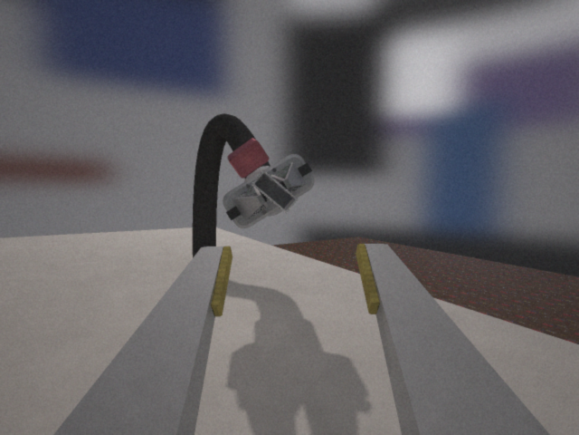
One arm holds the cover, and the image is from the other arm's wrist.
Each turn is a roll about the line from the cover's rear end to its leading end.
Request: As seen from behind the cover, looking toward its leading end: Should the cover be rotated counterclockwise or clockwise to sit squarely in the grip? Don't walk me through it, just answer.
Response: counterclockwise
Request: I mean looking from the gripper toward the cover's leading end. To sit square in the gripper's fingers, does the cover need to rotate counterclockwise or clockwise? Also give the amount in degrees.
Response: counterclockwise, 18.4°
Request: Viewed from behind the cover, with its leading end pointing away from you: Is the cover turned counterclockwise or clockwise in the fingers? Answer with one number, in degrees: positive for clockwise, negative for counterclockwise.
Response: 18.4
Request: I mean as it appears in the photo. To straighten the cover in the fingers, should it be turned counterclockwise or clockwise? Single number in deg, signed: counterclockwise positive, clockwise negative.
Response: -18.4
